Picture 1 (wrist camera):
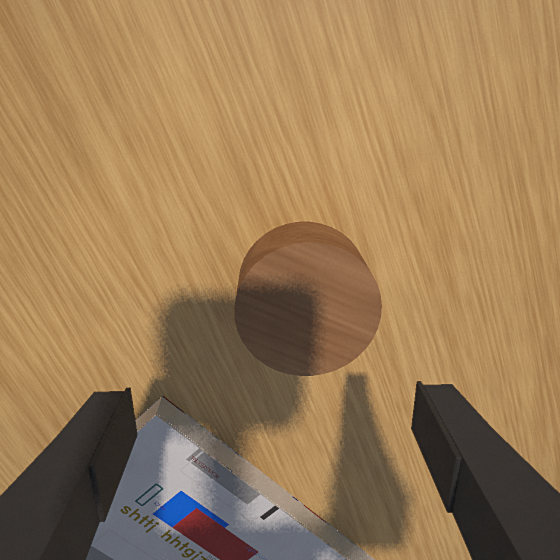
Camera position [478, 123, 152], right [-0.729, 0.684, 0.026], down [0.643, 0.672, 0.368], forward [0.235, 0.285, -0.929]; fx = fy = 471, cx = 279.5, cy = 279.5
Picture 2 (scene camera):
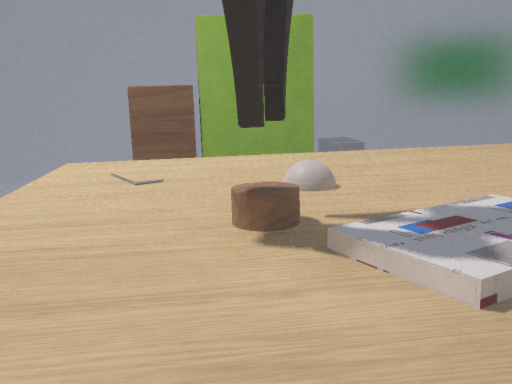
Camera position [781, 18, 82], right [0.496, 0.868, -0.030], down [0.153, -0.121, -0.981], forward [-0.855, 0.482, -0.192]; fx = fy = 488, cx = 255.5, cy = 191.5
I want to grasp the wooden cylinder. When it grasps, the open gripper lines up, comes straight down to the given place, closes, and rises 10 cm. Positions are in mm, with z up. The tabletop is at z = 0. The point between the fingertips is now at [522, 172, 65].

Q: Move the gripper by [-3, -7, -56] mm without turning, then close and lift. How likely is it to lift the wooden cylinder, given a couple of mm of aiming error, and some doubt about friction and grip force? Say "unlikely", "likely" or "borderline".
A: unlikely

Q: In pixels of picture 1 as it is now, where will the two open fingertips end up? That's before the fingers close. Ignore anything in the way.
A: [168, 283] and [358, 280]

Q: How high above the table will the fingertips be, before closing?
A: 9 mm

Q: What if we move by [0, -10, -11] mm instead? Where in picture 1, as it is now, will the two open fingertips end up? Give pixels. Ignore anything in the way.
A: [115, 356] and [375, 351]

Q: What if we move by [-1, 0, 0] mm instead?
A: [138, 407] and [418, 401]
